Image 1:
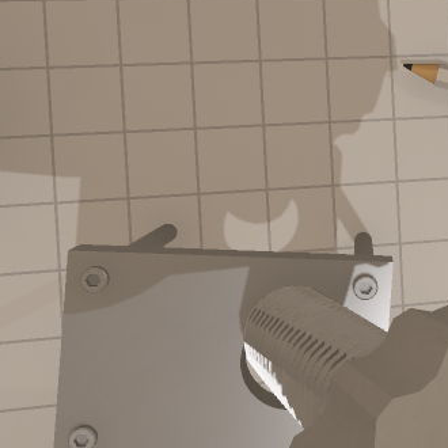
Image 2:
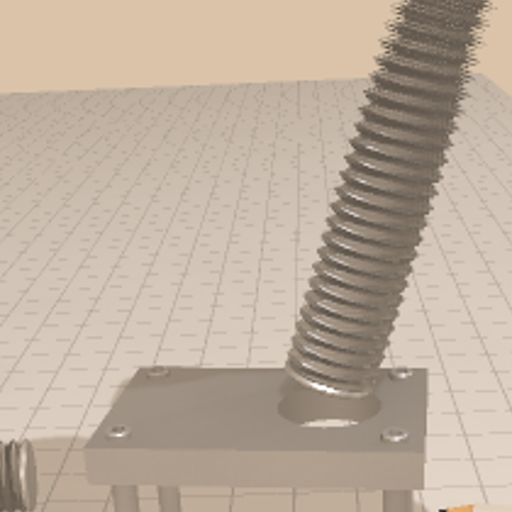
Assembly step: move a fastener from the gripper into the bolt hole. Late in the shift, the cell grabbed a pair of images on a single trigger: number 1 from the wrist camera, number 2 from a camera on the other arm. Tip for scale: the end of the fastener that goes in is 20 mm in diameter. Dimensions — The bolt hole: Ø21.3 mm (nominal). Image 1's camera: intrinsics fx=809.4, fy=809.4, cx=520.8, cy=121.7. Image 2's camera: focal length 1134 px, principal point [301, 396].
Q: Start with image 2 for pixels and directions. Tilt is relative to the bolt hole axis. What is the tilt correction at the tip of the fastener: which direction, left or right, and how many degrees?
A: Right, 18°
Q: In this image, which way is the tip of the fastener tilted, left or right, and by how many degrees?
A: Left, 18 degrees
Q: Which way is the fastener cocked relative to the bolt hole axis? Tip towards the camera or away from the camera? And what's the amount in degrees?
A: 1° towards
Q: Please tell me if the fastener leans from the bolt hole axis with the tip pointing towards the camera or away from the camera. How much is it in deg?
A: 1° towards
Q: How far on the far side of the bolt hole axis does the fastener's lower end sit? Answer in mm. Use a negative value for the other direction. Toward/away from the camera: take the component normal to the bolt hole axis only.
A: 6.9
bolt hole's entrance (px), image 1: [293, 359]
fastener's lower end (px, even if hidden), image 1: [290, 331]
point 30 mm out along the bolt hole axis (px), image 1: [279, 411]
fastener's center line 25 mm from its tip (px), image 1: [323, 359]
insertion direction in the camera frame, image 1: [-0.20, -0.01, 0.98]
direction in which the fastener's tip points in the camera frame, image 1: [-0.49, 0.02, 0.87]
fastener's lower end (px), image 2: [328, 380]
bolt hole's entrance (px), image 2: [329, 405]
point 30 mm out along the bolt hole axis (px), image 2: [324, 262]
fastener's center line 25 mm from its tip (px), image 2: [362, 267]
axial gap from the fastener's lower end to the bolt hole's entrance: 2.9 mm
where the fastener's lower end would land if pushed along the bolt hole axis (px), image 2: [328, 393]
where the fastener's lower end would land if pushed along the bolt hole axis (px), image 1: [291, 327]
